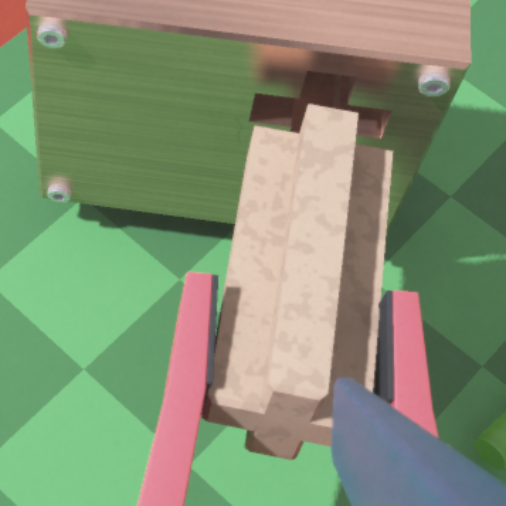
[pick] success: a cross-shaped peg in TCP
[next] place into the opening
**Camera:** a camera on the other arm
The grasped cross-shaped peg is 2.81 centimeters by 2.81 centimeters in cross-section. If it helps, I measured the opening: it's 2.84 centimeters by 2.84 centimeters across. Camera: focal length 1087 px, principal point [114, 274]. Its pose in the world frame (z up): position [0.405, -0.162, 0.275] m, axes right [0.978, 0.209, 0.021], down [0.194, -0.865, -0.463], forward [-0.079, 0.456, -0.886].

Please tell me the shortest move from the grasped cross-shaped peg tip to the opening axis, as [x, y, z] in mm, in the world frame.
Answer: [-0.3, 0.0, -1.0]
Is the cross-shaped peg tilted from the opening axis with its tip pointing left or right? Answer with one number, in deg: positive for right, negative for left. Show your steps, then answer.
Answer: Tip at [318, 149]
50 mm back along its center line: [291, 361]
If it were straight, that would be at [303, 372]
The difference has a component of 13.2 px left
At about 5.55 px/mm, that's 13.2 / 5.55 = 2.4 mm
Its rear end leans asin(2.4 / 50) = 3° that way, so its tip points right
Answer: 3
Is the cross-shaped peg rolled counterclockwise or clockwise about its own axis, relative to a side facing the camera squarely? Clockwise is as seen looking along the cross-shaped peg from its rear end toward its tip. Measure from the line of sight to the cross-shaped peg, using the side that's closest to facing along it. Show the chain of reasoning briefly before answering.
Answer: Across its tip, its midline runs from [256, 138] to [382, 161]
Square to the camera, that would run from [255, 142] to [383, 156]
So it's rolled about 7° clockwise
Answer: Clockwise
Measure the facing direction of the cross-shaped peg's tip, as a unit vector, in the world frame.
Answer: [-0.01, 1.00, -0.07]
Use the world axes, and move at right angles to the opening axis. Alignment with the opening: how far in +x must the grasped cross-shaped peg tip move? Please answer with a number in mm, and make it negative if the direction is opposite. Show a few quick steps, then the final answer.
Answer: Move right ≈ -0.5 mm, along [0.99, 0.07, 0.15]
Move away from the camera ≈ 1.0 mm, along [0.14, 0.01, -0.99]
x: -0.5 × 0.99 + 1.0 × 0.14 = -0.4 mm
Answer: -0.4
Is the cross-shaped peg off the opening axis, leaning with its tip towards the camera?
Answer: No
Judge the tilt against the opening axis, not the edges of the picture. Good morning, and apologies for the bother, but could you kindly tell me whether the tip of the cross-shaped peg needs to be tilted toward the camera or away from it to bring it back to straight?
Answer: Toward
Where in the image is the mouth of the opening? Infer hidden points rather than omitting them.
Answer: [318, 116]
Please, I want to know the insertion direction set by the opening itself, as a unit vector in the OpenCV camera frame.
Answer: [0.14, -0.88, 0.46]
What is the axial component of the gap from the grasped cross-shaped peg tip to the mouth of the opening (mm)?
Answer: 9.2 mm
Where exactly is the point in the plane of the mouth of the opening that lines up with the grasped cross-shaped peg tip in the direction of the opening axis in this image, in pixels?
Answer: [321, 113]
